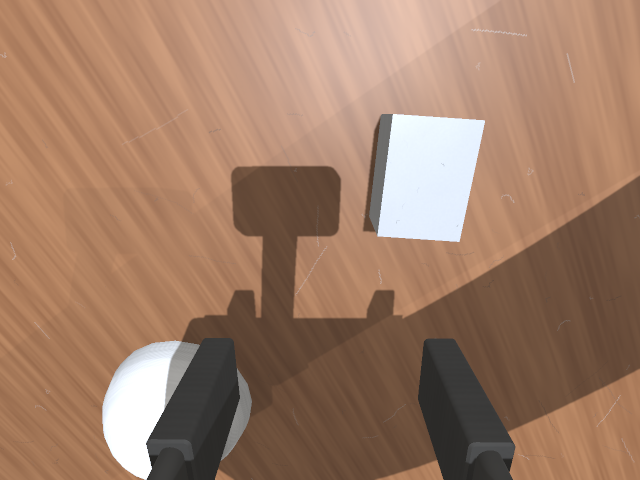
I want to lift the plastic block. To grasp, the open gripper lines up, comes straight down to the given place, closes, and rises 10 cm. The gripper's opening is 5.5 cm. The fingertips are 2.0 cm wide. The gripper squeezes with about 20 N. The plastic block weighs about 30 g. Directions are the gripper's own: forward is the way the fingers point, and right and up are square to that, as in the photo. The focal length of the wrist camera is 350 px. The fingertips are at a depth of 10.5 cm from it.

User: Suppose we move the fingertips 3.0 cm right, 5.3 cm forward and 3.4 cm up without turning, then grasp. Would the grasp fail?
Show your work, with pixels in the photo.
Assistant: Open fingertips: [332, 213] and [467, 212]
Their height above the table: 0.8 cm
Way in: clear.
The fingers overlap it by 1.9 cm from their tips.
Width at the pads: 3.0 cm
Once gripped, the pads press on it head-on.
Weight: about 30 g
Center of mass: [418, 175], 1.6 cm horizontally from the middle of where it's gripped
The pads can hold that.
Answer: No.
